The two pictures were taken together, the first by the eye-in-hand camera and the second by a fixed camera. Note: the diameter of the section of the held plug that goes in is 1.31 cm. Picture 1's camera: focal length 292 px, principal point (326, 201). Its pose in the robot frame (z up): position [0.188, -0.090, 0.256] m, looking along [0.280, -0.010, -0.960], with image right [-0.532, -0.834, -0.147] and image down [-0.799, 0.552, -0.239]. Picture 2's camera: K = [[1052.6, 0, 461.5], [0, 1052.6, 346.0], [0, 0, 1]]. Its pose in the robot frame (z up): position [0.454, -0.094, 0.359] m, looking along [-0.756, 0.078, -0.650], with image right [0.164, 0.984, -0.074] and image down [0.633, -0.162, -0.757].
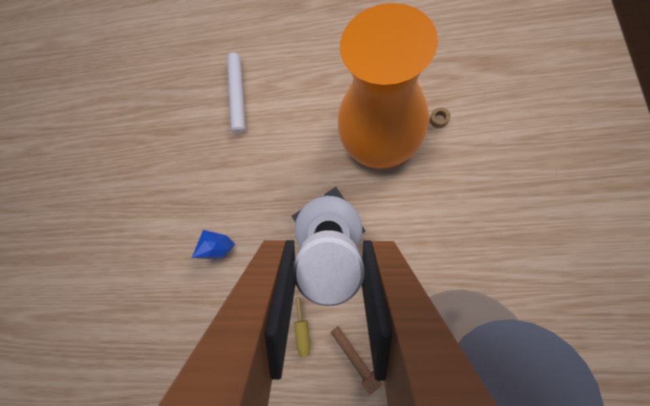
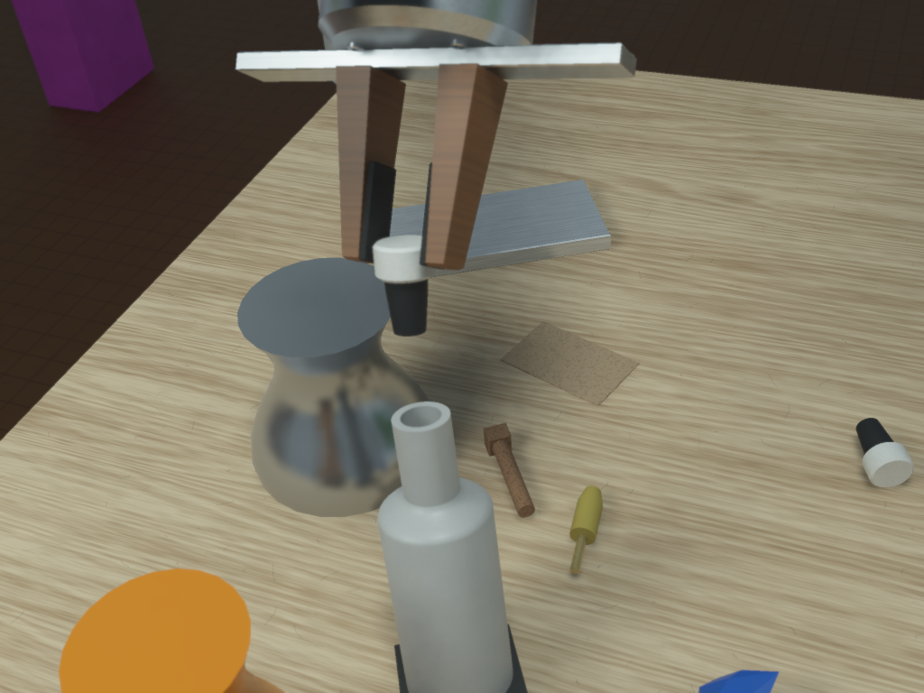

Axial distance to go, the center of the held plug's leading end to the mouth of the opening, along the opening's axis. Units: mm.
29.8 mm

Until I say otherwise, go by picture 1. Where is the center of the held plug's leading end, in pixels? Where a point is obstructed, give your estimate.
(328, 245)

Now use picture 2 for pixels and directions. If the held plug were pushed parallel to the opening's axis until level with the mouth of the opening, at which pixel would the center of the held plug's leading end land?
(422, 414)

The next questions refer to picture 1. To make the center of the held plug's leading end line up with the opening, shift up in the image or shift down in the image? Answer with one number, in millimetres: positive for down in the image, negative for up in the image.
-1.0

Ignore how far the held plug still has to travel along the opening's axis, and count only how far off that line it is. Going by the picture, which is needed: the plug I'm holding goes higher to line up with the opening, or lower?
higher

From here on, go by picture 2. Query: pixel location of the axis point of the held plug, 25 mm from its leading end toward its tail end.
(404, 252)

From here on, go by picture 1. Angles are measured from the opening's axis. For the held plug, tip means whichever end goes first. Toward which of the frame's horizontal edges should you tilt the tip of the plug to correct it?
Toward the bottom edge

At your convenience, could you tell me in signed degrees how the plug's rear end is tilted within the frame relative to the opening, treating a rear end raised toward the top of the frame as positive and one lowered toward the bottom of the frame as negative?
-7°

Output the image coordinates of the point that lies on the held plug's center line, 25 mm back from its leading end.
(328, 269)

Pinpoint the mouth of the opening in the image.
(328, 235)

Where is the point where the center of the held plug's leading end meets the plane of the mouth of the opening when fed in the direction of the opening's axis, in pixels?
(328, 237)

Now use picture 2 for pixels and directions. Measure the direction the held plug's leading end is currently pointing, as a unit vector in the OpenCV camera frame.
[0.05, 0.94, 0.33]

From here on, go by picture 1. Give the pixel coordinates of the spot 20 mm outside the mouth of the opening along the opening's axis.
(328, 239)

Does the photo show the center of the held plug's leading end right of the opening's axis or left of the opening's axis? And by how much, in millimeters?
0.0 mm

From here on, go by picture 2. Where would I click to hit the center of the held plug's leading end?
(409, 331)

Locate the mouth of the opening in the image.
(420, 416)

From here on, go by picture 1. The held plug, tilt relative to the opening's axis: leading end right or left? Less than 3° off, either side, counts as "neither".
neither

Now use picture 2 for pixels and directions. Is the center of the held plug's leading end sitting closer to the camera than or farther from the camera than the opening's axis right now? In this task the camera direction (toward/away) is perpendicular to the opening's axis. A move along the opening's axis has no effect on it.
Farther
